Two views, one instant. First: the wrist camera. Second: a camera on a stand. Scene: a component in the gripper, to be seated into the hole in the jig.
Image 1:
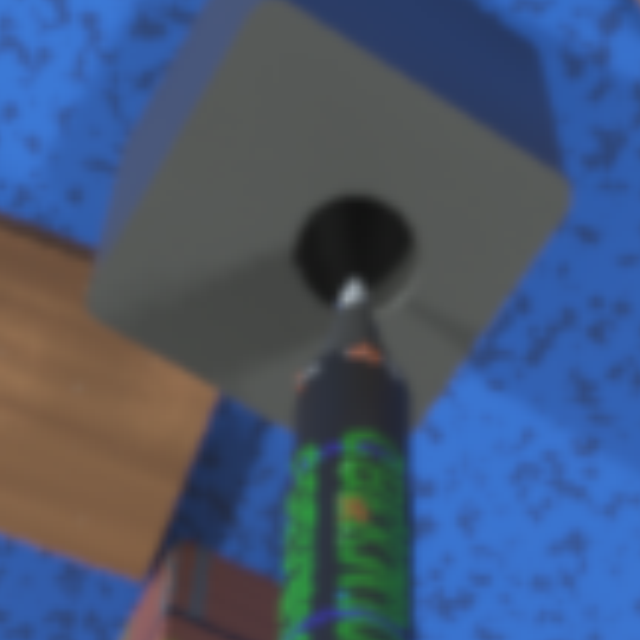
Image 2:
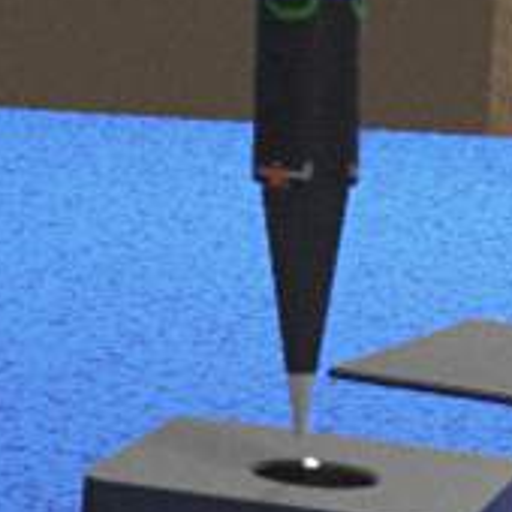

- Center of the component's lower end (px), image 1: [355, 287]
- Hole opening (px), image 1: [356, 256]
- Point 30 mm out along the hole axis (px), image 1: [356, 387]
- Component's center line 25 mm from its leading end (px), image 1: [353, 409]
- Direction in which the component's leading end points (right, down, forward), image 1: [0.00, -0.60, 0.80]
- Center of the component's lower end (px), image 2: [300, 436]
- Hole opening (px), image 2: [315, 473]
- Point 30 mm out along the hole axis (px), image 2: [336, 146]
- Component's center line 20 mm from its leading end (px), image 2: [304, 217]
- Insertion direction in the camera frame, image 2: [-0.06, 1.00, -0.01]
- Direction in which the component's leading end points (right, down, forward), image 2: [-0.02, 1.00, -0.01]
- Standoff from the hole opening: 3.4 mm
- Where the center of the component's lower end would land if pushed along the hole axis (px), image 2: [297, 473]
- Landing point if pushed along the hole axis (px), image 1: [355, 273]

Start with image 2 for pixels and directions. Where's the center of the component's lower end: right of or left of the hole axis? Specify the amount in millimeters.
1.6 mm left

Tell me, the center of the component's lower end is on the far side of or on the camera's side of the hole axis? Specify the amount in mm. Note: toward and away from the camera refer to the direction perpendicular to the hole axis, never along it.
0.4 mm to the camera's side

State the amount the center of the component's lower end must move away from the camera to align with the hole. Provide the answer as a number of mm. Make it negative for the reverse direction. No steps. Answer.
+0.4

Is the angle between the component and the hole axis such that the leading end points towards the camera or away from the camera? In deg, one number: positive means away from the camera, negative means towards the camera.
0

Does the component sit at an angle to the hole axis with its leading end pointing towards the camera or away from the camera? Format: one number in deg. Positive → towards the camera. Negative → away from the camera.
0

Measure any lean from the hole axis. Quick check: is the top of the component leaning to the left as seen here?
Yes.

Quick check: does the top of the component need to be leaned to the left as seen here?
No.
